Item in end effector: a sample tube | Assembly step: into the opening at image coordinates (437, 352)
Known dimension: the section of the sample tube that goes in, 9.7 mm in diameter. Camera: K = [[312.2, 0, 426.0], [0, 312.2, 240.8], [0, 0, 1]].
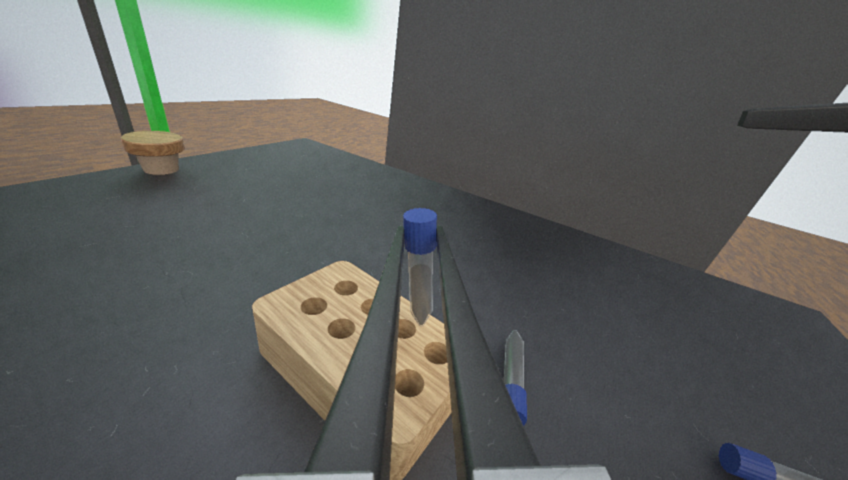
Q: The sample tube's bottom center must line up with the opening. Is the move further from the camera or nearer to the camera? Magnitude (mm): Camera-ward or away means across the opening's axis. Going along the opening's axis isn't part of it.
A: nearer, 9.2 mm

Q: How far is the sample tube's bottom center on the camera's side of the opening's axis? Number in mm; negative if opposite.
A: -9.2

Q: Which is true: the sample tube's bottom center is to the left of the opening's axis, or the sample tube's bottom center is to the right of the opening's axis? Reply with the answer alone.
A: left

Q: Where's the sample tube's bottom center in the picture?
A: (421, 324)

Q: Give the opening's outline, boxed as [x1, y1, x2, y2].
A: [423, 341, 451, 364]

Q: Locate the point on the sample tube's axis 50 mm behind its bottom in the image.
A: (420, 227)

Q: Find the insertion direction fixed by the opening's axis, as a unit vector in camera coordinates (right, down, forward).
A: [-0.16, 0.85, 0.51]

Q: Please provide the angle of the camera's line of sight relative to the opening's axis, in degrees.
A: 41°

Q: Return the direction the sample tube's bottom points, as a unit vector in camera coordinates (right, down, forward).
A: [0.00, 0.86, 0.51]

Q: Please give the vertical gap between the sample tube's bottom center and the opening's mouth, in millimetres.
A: 4.4 mm

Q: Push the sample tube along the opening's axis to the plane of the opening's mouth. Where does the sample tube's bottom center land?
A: (420, 331)
